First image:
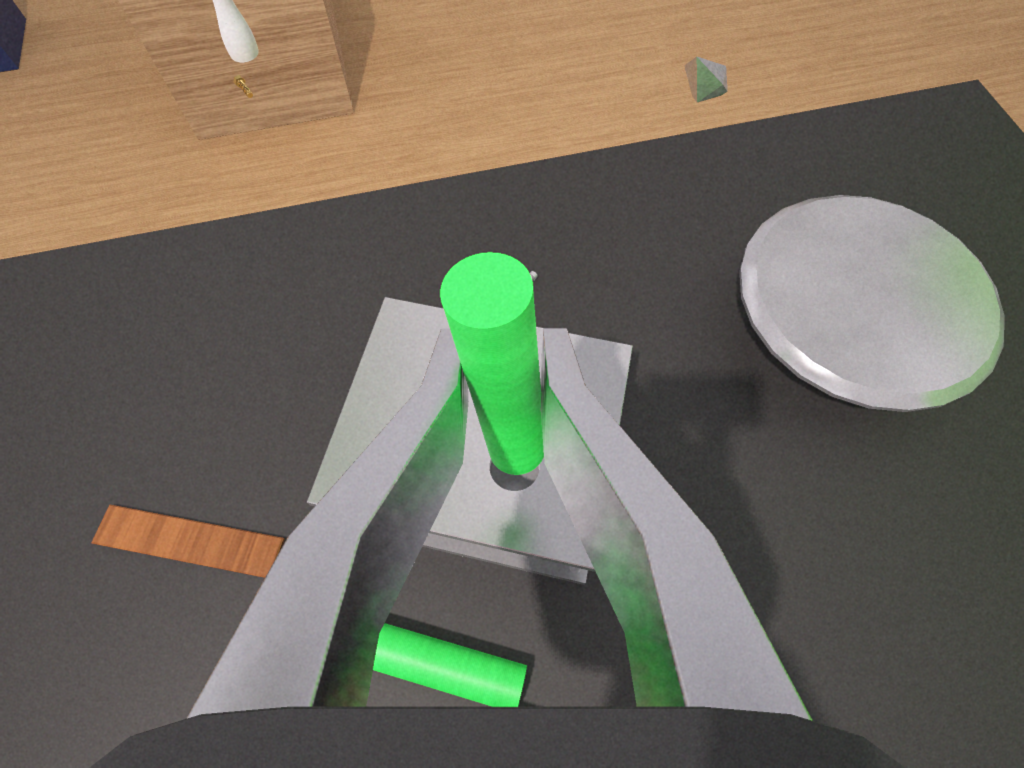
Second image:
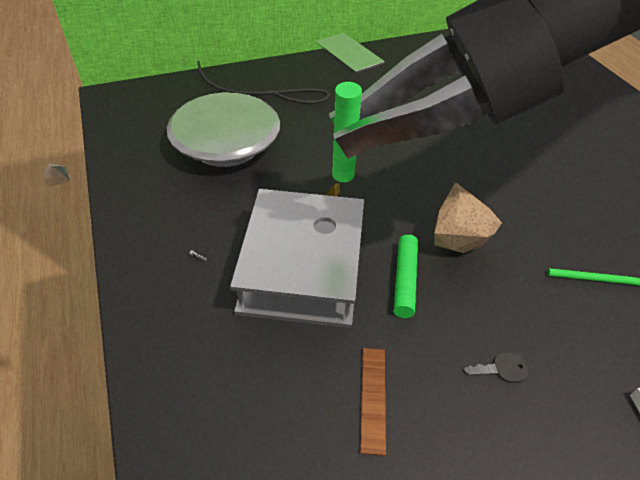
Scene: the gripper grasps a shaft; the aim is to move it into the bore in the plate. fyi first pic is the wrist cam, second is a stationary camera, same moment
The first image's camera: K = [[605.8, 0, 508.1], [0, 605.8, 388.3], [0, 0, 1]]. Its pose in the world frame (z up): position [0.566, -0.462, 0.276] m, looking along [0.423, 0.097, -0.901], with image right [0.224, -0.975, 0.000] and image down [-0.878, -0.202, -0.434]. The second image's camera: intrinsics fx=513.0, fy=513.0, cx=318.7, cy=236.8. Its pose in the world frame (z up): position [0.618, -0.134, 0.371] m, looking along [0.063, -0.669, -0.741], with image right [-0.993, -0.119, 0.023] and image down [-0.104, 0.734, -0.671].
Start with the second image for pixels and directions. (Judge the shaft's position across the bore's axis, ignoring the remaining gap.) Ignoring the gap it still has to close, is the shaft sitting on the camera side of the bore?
No
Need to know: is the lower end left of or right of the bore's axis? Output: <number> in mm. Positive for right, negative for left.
13.0
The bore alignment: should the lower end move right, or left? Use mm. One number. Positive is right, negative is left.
-13.0
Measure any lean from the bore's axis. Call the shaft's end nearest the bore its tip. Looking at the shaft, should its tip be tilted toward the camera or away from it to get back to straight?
toward
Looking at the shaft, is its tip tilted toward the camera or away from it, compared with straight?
away
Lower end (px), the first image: (517, 447)
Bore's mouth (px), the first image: (514, 466)
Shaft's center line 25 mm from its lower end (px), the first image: (510, 413)
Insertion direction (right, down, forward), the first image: [0.00, 0.43, 0.90]
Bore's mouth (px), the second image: (324, 225)
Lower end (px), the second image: (343, 174)
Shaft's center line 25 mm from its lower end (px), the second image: (344, 151)
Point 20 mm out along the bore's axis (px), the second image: (325, 209)
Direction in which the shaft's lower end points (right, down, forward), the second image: [-0.01, 0.60, 0.80]
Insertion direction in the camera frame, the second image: [-0.02, 0.67, 0.74]
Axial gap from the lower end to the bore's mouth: 58.4 mm
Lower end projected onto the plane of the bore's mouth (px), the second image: (339, 224)
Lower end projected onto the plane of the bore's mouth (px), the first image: (515, 498)
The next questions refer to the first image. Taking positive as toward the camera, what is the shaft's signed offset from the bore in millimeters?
+13.2 mm
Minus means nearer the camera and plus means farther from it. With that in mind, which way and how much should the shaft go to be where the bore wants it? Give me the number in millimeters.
+13.2 mm
